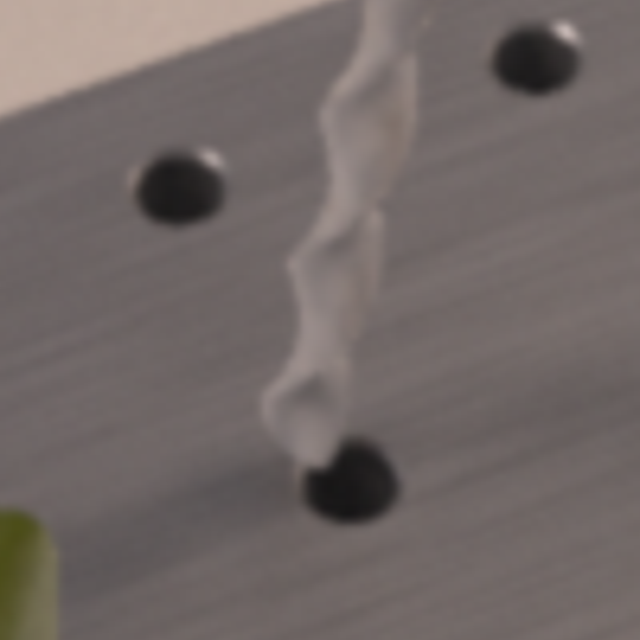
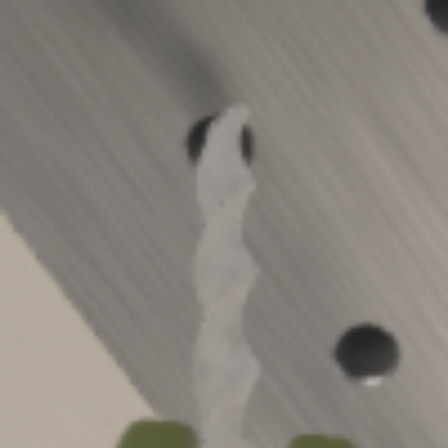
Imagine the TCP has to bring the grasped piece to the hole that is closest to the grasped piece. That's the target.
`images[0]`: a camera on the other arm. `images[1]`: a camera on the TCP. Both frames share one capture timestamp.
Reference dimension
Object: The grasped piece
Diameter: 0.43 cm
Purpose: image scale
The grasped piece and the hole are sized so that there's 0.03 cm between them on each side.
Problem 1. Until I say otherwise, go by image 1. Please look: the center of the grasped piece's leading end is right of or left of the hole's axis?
Left

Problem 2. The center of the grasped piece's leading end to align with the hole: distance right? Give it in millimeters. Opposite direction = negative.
+3
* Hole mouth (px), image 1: (349, 479)
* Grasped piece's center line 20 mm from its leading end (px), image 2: (226, 283)
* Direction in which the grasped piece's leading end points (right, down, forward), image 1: [-0.13, 0.61, 0.79]
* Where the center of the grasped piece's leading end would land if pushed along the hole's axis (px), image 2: (227, 113)
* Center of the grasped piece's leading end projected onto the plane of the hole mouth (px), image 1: (298, 462)
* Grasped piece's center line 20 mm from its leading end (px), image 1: (354, 176)
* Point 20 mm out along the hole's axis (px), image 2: (207, 268)
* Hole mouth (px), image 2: (218, 146)
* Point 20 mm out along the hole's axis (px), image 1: (348, 225)
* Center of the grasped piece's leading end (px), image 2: (226, 124)

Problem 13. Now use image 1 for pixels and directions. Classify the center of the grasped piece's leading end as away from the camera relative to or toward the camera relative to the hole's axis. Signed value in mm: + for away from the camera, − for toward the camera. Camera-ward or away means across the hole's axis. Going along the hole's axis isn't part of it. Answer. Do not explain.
+1

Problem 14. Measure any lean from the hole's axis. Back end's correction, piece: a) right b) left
b

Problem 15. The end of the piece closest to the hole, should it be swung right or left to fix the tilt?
It should be swung right.
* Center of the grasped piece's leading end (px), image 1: (297, 438)

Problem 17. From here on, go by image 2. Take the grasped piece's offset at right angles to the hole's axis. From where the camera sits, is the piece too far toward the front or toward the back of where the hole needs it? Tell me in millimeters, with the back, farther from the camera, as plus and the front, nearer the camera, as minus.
-3 mm
